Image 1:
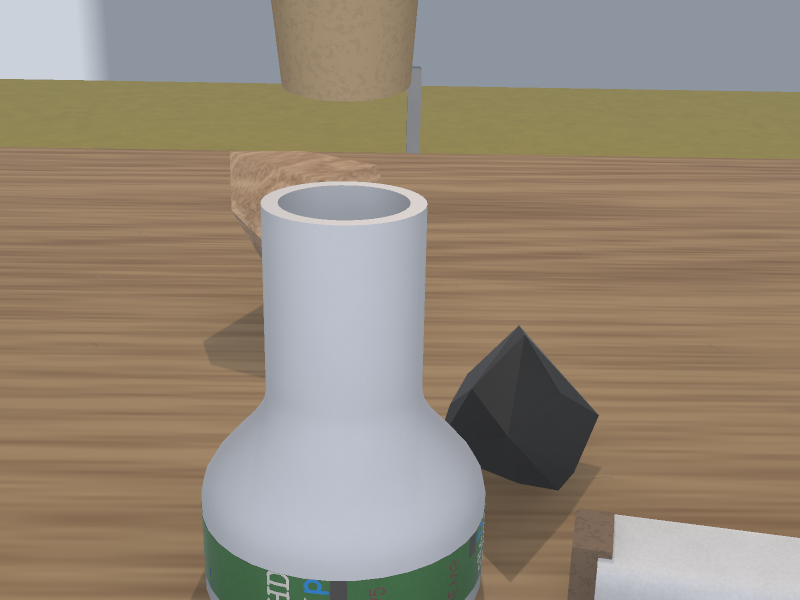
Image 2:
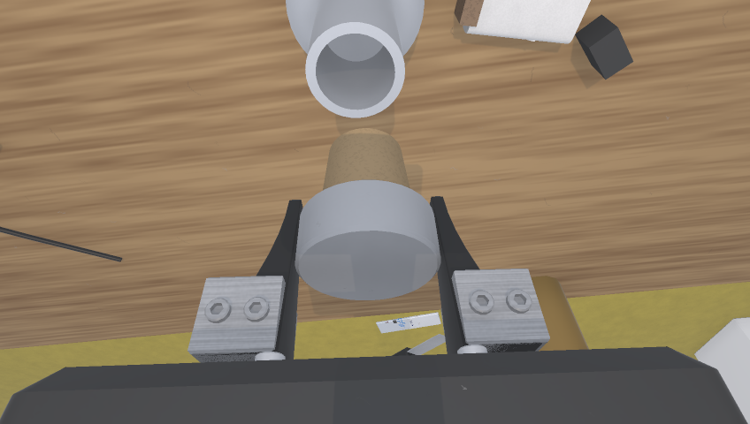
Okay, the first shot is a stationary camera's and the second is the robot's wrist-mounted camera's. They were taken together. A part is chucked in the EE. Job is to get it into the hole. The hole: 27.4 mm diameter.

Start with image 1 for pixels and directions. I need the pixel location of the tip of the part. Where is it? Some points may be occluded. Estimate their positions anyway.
(346, 83)

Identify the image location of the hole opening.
(344, 201)

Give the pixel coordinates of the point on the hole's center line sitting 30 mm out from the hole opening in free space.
(344, 53)

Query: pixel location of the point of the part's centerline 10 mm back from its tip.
(345, 28)

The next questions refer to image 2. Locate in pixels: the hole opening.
(355, 74)

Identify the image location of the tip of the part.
(365, 156)

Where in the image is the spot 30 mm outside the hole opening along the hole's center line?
(355, 121)

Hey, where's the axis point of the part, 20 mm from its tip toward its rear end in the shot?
(366, 204)

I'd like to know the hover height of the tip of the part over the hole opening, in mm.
27

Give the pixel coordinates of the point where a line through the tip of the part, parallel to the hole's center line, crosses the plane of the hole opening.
(364, 113)

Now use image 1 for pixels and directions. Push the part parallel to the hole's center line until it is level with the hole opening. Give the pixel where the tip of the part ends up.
(346, 222)

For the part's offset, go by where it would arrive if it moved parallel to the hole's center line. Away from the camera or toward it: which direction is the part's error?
Toward the camera.

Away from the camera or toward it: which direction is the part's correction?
Away from the camera.

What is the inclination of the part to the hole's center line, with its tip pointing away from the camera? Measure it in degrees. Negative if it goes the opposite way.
6.4

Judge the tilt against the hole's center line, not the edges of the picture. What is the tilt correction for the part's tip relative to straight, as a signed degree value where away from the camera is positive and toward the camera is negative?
-6.4°

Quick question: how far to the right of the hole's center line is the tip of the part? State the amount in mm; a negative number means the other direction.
0

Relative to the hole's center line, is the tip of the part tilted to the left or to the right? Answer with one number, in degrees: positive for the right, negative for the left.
1.1

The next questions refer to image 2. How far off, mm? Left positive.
-3 mm

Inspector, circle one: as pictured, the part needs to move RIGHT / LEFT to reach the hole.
Left
